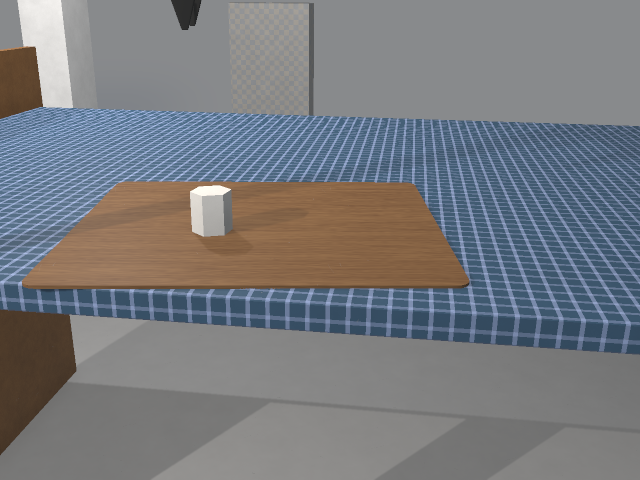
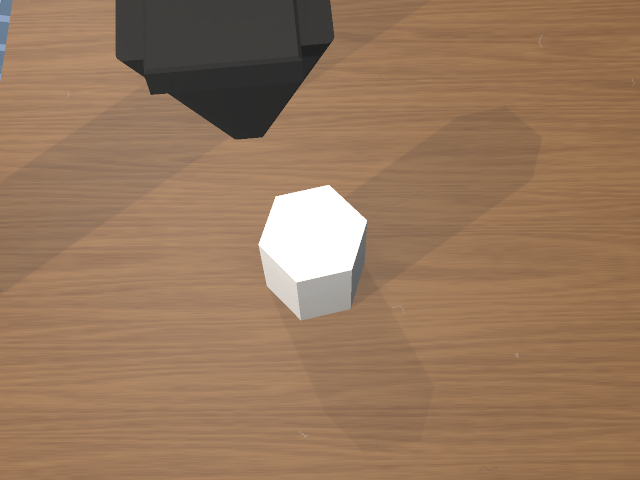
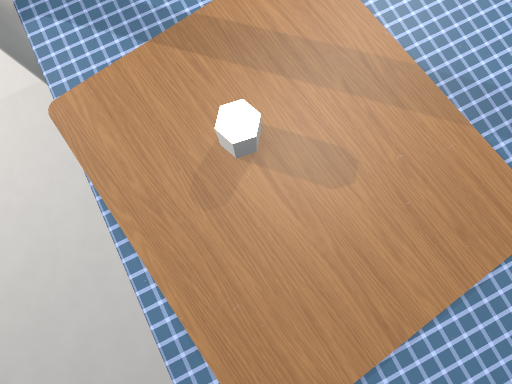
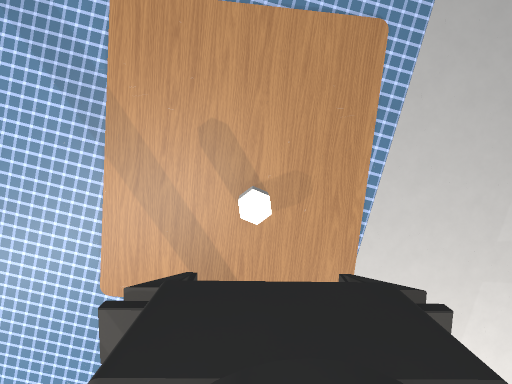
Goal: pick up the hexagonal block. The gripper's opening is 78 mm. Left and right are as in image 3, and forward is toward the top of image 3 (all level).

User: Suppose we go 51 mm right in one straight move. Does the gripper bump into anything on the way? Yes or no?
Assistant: No
